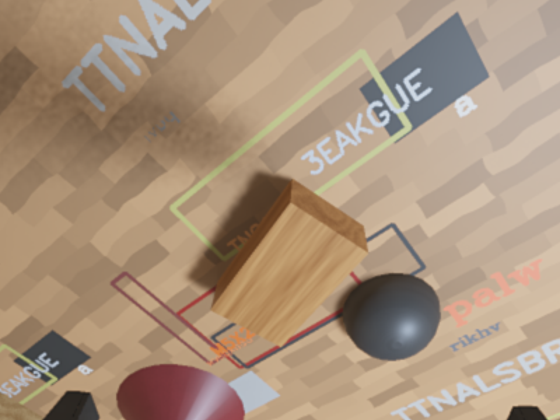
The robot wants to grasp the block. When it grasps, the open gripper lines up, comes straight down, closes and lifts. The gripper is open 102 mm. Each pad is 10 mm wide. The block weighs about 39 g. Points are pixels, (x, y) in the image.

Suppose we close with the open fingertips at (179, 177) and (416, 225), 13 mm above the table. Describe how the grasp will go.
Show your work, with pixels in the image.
Way in: clear.
The fingers overlap it by 11 mm from their tips.
They meet a corner or a slope.
That's too steep for friction to hold.
Answer: It slips out as the fingers close.
